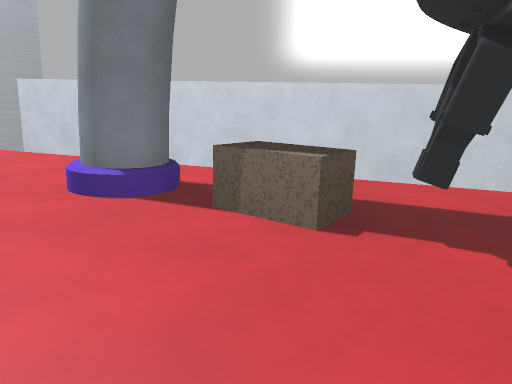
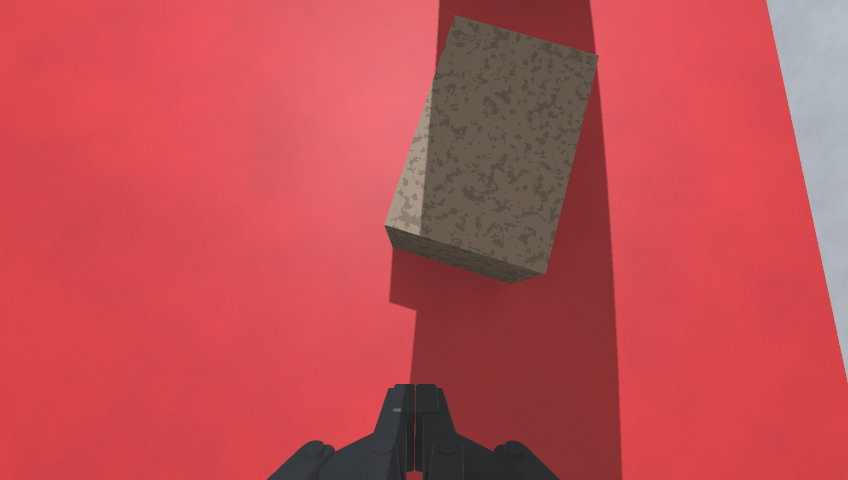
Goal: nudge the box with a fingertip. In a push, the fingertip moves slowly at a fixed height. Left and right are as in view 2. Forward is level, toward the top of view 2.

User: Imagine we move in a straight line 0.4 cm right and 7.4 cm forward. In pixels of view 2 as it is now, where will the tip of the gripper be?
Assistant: [427, 183]

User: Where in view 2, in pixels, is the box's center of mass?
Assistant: [485, 161]

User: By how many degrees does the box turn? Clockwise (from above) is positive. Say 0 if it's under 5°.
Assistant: 17

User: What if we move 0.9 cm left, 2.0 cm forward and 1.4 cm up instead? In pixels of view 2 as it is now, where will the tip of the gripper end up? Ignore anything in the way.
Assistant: [382, 347]

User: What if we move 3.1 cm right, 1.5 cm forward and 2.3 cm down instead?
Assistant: [495, 353]
